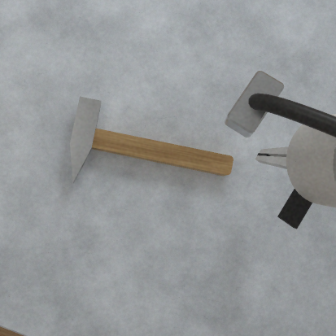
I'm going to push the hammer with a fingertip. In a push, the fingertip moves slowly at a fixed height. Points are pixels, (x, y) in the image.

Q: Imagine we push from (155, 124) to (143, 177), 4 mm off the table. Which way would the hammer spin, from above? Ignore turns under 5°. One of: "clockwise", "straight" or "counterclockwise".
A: clockwise
